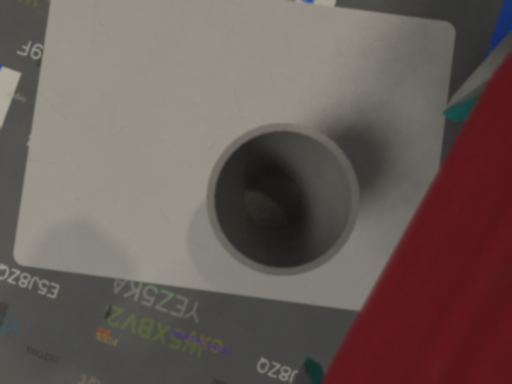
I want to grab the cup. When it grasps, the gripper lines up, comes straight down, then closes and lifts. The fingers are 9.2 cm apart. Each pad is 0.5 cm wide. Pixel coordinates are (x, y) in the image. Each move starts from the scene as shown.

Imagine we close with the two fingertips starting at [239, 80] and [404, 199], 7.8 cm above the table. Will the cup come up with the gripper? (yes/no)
no

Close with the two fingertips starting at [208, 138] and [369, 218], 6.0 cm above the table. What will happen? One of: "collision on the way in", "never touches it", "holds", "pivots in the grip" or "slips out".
holds

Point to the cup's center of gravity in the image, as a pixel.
[276, 198]
